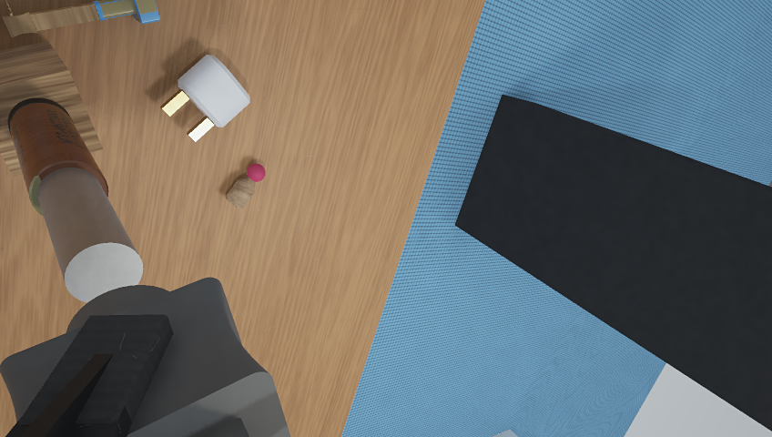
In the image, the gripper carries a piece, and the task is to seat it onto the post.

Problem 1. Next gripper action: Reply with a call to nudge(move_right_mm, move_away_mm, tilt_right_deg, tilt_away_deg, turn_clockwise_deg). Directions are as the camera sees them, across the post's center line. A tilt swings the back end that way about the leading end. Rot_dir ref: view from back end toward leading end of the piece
nudge(0.0, 1.8, 4, -1, 0)
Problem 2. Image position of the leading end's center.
[130, 330]
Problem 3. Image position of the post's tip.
[105, 273]
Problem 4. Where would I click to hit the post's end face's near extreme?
[93, 245]
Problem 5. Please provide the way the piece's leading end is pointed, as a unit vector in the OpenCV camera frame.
[-0.52, -0.48, 0.71]
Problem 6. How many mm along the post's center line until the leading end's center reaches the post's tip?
28.1 mm
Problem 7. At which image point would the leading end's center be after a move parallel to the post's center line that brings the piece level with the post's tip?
[103, 268]
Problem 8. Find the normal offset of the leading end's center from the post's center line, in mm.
1.8 mm
